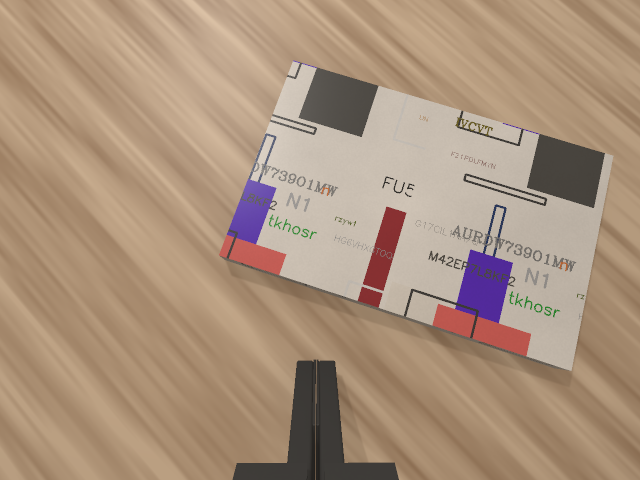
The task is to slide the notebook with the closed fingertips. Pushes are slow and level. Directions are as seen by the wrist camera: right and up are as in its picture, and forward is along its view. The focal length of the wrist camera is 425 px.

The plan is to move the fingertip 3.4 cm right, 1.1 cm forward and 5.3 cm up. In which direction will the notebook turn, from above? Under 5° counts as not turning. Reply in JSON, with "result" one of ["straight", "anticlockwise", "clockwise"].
{"result": "straight"}
